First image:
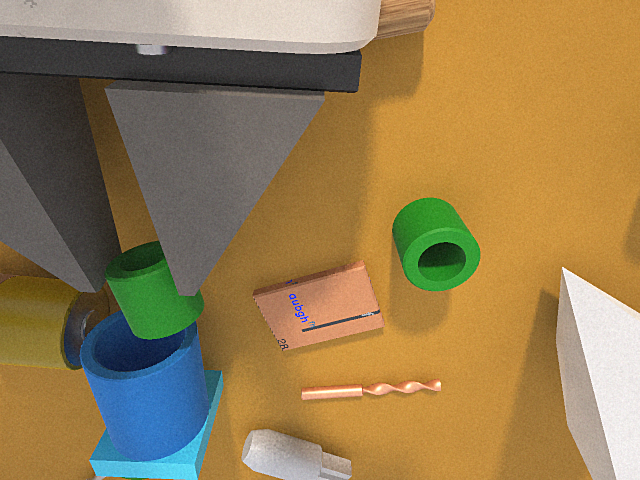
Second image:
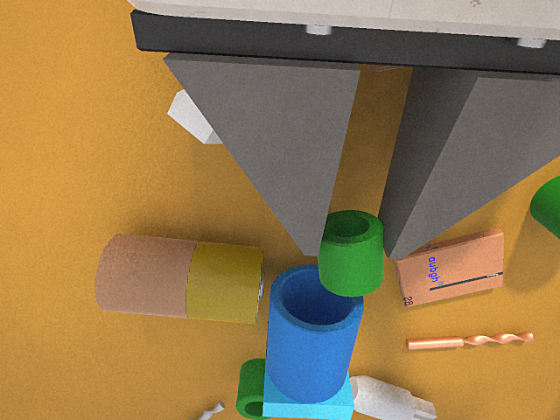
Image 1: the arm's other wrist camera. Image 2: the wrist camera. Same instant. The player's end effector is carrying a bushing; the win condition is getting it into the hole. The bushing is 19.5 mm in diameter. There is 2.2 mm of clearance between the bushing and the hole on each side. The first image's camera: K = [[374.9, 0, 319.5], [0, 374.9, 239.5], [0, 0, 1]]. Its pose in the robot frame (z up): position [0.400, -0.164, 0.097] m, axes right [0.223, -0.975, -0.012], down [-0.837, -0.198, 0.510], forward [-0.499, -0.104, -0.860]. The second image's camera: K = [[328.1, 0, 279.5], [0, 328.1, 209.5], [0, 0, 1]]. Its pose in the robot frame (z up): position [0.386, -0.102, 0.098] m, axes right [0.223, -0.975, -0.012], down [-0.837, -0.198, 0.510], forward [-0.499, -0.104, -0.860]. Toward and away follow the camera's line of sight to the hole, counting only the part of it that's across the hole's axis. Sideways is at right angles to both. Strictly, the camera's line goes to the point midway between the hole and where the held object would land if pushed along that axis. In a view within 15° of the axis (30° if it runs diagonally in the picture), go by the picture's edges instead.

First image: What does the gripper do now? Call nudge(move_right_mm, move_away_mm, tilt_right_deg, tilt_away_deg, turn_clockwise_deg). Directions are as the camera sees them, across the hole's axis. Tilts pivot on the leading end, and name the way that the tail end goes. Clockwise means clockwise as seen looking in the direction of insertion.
nudge(-8.1, 5.0, 9, -8, 0)
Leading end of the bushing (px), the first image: (168, 314)
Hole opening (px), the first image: (141, 336)
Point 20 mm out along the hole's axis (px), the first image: (126, 280)
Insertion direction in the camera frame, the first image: [-0.05, 0.86, 0.51]
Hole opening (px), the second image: (316, 294)
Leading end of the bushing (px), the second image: (350, 274)
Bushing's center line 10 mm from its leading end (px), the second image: (349, 248)
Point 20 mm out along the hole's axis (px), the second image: (324, 245)
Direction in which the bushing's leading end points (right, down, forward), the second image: [0.14, 0.87, 0.47]
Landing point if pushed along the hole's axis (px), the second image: (345, 296)
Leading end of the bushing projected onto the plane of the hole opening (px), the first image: (173, 338)
